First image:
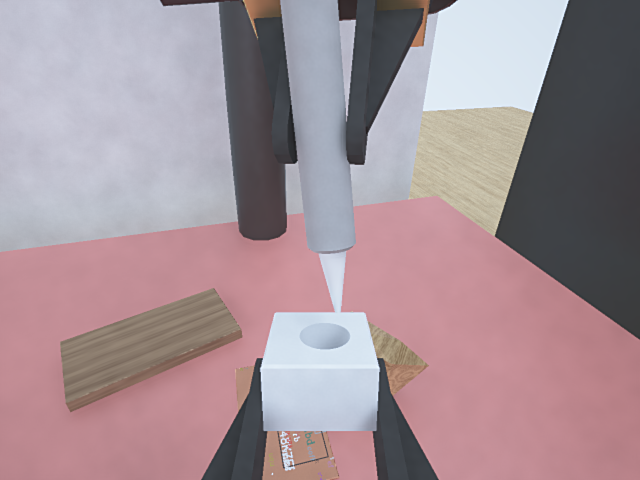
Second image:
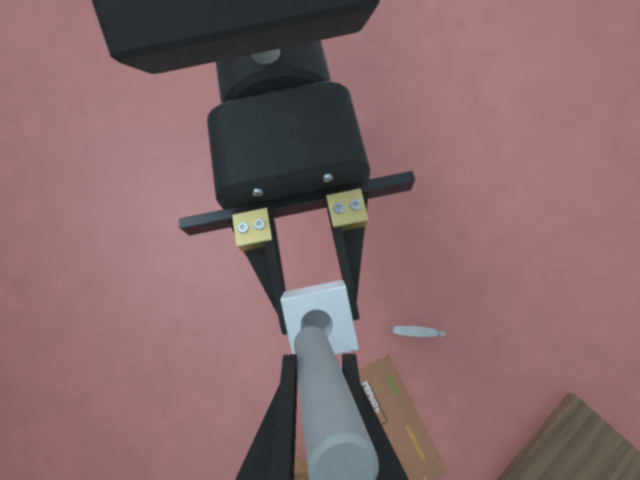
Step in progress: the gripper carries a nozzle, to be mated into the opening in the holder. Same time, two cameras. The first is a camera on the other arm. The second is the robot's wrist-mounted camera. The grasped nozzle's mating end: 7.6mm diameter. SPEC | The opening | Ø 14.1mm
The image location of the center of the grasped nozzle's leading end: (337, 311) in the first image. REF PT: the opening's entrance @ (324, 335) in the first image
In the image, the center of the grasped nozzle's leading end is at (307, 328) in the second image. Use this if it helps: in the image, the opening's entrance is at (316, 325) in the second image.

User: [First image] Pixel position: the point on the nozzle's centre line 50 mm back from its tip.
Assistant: (319, 116)

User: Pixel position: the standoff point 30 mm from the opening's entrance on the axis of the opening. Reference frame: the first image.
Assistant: (325, 230)

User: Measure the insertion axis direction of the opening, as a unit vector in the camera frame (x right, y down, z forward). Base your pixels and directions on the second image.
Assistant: [-0.01, -0.03, 1.00]

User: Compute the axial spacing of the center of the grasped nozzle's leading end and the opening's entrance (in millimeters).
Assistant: 8.1 mm

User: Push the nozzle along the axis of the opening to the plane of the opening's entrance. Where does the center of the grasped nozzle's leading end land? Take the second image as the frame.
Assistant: (308, 323)

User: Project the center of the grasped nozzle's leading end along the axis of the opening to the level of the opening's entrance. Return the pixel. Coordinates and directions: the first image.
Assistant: (337, 338)

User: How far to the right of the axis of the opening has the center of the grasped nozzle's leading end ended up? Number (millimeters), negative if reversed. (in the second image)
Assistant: -3.7

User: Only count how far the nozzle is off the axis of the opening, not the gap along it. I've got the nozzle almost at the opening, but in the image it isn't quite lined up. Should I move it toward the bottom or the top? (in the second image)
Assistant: bottom

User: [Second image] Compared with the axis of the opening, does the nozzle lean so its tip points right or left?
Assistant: Left

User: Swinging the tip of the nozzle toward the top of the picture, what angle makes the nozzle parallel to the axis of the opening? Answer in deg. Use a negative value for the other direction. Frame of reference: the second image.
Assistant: 0

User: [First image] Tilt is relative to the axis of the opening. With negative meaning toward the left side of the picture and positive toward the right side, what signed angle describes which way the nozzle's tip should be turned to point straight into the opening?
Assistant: -6°
